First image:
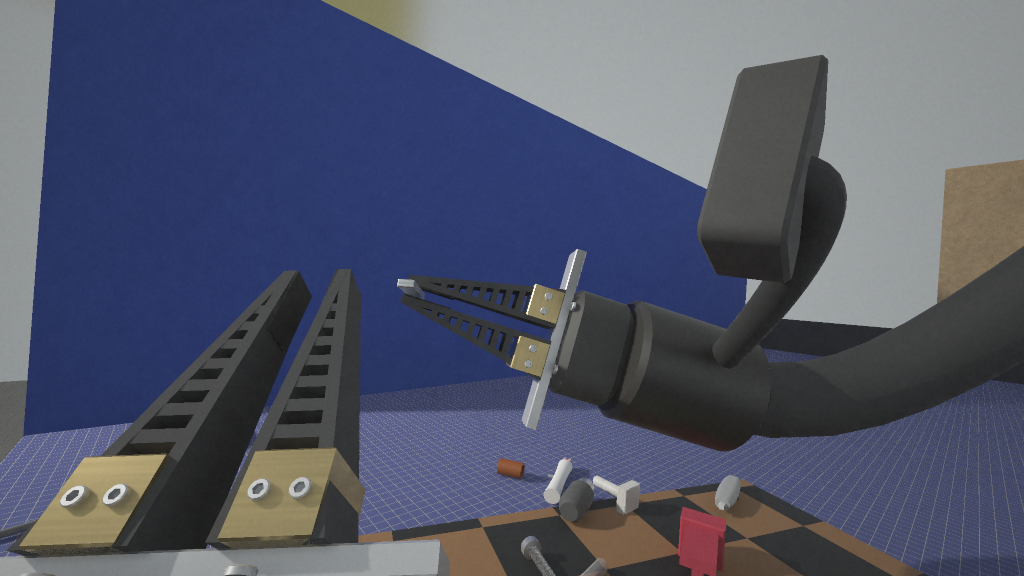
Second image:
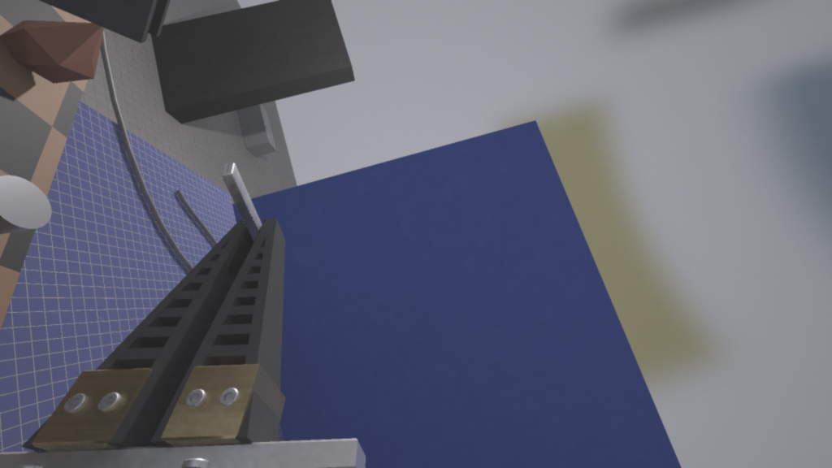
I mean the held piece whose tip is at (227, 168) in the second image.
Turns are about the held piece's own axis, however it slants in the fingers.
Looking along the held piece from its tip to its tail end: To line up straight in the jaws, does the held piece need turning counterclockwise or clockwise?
clockwise
